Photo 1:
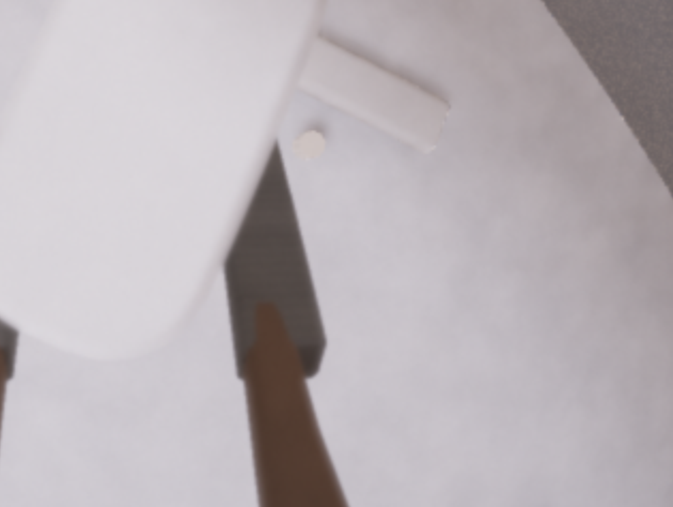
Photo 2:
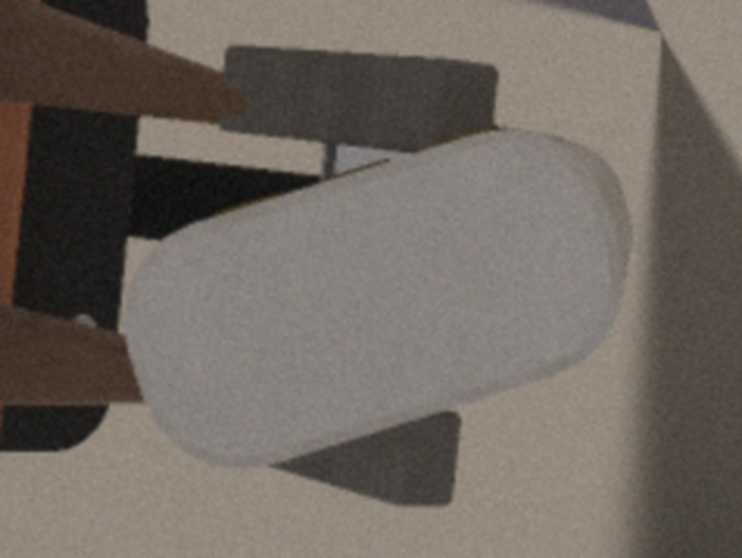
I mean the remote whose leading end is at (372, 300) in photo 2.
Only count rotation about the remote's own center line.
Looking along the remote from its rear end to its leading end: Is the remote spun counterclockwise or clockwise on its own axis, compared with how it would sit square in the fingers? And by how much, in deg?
23.9 deg clockwise
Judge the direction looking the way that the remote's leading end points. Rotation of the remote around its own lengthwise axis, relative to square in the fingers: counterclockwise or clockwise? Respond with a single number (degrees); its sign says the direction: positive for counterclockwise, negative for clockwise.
-23.9
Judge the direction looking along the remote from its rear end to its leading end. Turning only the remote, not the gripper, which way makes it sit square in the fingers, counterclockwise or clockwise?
Counterclockwise
